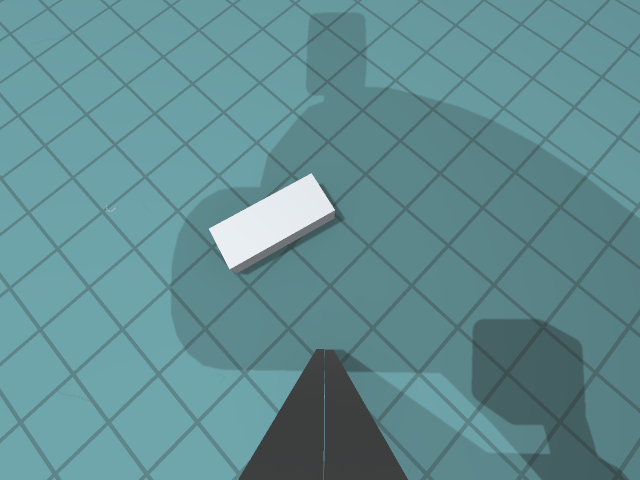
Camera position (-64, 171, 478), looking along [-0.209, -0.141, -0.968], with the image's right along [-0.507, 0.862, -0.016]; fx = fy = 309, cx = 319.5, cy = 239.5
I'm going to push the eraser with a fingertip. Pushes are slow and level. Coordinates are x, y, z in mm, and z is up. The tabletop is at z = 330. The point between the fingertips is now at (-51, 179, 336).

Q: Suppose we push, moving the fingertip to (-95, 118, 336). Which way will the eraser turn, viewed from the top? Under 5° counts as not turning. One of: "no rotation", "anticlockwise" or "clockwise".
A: clockwise

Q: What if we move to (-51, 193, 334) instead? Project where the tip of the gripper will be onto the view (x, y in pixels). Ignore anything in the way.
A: (352, 373)

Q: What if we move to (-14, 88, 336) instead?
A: (108, 321)

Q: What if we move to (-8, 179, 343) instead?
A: (267, 462)

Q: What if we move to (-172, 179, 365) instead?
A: (468, 102)
